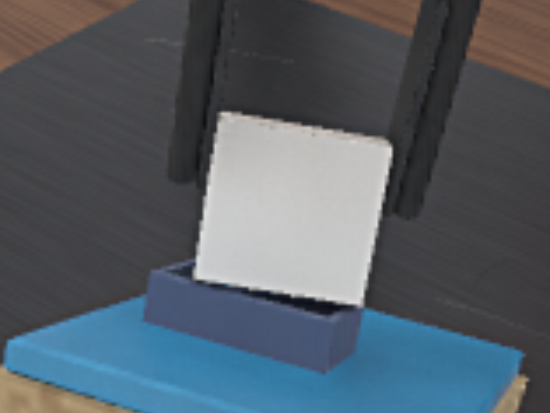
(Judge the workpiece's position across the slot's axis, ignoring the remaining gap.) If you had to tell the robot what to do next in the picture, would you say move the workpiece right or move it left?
I'd say move it left.

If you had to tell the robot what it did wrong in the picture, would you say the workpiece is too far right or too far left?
I'd say it's too far right.
